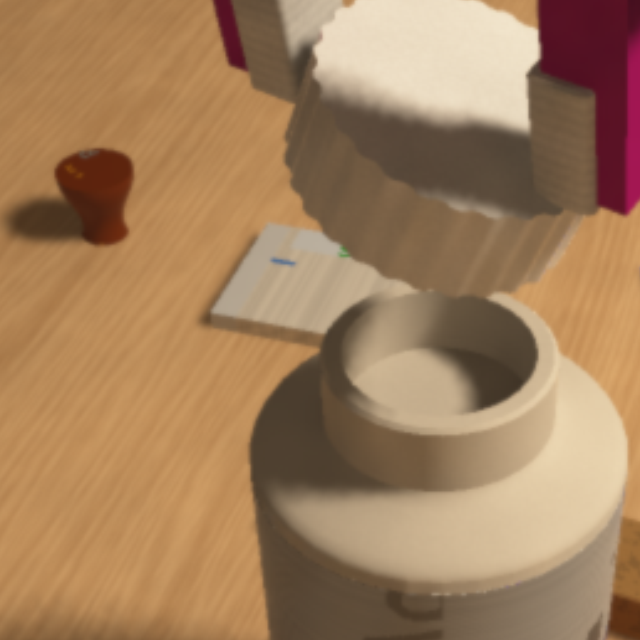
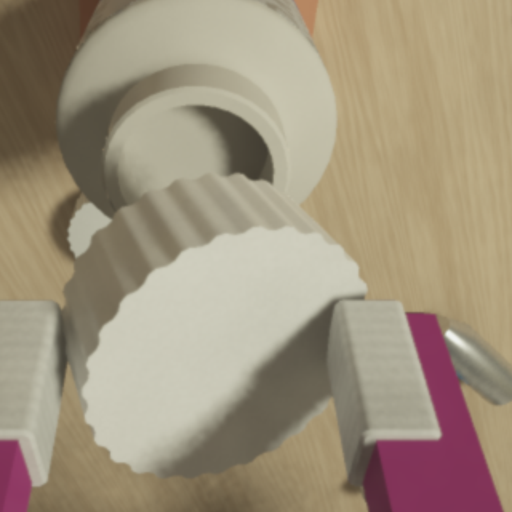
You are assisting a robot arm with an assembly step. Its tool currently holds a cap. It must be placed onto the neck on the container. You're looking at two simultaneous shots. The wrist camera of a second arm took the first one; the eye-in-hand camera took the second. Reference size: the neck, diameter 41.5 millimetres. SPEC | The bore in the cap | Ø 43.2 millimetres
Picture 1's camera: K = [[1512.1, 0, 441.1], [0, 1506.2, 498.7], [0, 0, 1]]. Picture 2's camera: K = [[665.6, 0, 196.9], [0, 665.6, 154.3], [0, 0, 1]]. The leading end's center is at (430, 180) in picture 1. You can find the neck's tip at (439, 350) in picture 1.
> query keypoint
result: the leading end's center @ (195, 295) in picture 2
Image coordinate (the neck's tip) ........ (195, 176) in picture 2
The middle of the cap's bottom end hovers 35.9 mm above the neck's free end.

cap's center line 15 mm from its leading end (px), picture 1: (463, 109)
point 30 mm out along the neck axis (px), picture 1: (440, 204)
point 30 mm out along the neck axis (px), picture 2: (195, 261)
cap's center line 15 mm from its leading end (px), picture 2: (230, 352)
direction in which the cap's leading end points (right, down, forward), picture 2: [-0.36, -0.41, 0.84]
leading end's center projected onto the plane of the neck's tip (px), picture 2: (196, 187)
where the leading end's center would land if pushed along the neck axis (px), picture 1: (430, 359)
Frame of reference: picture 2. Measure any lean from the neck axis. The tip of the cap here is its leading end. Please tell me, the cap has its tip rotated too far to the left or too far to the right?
Too far to the left.
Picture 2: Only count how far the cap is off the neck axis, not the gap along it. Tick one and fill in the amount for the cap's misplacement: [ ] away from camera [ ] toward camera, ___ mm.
Away from camera, 2.8 mm
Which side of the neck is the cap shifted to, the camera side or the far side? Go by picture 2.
The far side, 2.8 mm.
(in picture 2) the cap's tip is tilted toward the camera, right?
no
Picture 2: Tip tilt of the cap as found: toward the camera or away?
As found, the tip is tilted 2.6° away from the camera.
